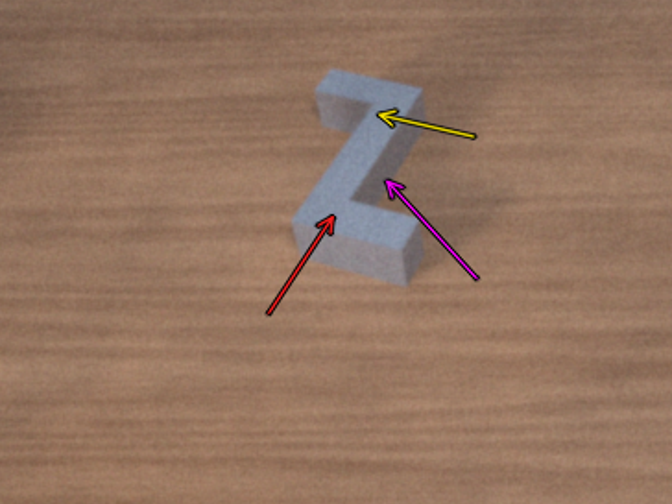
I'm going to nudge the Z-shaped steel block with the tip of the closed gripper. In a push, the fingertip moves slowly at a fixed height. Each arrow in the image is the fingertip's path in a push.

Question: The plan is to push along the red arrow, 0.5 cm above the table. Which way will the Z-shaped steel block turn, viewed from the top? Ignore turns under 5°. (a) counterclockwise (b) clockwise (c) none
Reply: c
